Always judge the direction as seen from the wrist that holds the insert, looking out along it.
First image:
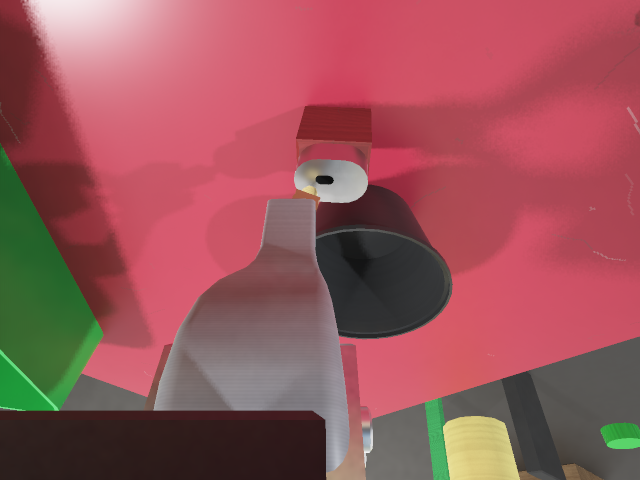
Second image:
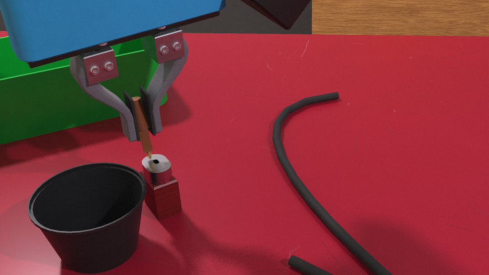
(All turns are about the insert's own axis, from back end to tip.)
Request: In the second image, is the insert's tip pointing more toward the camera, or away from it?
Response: Away
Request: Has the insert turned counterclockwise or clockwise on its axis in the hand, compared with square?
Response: Clockwise
